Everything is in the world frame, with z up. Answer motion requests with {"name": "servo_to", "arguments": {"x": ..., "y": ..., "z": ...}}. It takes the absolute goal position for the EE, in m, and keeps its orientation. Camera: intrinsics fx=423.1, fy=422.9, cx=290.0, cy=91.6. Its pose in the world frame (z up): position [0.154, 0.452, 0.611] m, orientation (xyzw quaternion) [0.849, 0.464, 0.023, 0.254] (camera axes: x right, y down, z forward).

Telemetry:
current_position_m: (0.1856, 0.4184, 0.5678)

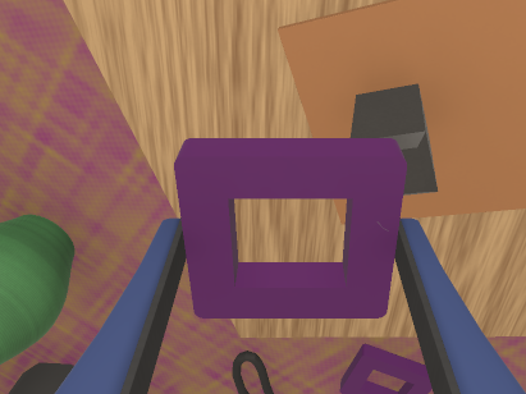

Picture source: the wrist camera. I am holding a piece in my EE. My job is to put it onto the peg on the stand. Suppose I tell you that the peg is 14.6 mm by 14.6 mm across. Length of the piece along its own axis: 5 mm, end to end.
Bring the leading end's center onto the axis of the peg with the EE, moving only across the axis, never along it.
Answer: {"name": "servo_to", "arguments": {"x": 0.2003, "y": 0.4277, "z": 0.5678}}
